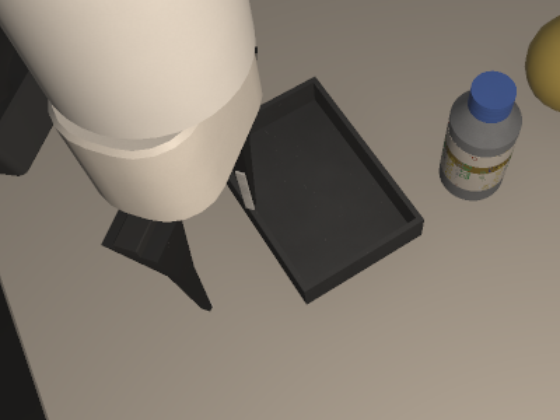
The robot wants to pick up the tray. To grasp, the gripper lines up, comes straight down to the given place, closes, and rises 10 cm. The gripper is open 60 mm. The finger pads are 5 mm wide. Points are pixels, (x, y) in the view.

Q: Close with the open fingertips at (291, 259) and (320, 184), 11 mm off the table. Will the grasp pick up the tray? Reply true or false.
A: false
